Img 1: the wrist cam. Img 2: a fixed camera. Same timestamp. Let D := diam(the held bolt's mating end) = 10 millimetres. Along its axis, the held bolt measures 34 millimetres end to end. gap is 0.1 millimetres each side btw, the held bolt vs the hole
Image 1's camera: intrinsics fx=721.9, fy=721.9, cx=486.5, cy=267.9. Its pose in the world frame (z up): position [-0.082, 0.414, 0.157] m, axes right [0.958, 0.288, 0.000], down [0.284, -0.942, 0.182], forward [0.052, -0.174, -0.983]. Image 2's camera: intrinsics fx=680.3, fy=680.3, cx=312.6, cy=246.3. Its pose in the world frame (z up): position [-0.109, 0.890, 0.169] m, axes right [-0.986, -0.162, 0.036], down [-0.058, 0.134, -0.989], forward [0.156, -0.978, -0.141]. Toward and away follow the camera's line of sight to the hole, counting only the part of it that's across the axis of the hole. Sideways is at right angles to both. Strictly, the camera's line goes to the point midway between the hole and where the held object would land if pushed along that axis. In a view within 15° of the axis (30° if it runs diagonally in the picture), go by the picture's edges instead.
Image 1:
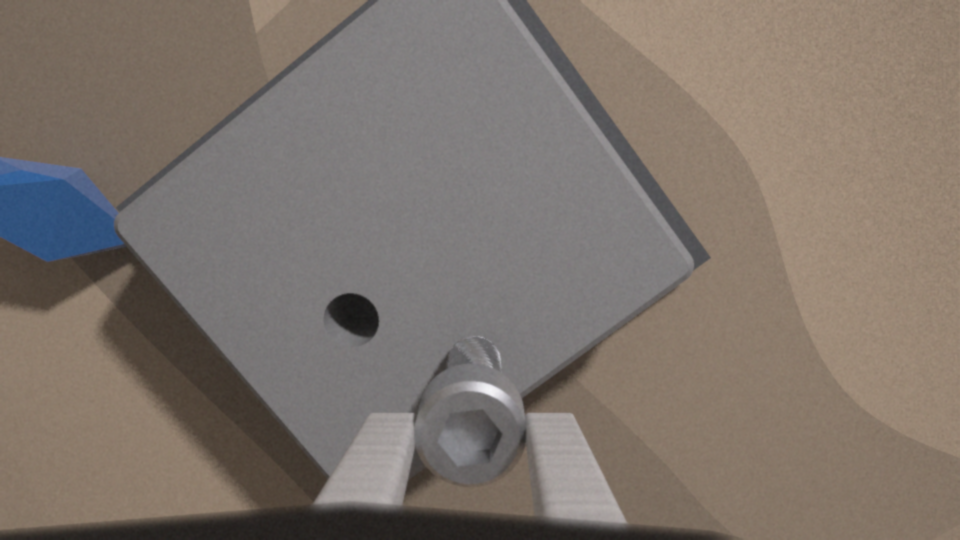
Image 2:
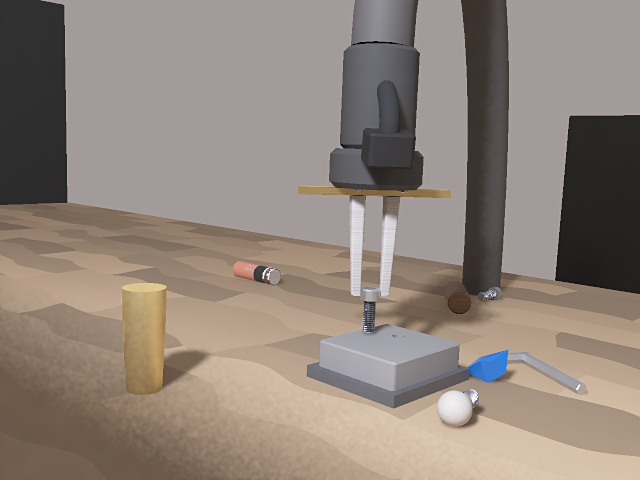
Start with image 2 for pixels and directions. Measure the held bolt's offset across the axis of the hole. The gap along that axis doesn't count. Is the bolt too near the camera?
No
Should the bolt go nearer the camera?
Yes
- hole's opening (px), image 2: (398, 336)
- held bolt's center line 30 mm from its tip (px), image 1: (470, 425)
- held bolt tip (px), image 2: (368, 331)
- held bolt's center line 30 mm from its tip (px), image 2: (370, 293)
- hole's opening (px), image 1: (351, 320)
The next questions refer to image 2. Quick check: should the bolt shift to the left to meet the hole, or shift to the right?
It should shift to the right.
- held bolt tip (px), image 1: (474, 360)
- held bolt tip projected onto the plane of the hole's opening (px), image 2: (368, 333)
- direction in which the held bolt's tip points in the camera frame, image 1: [0.00, -0.18, 0.98]
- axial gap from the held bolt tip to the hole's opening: 1.8 mm
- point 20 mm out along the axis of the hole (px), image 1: (327, 352)
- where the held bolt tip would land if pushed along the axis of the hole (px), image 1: (474, 357)
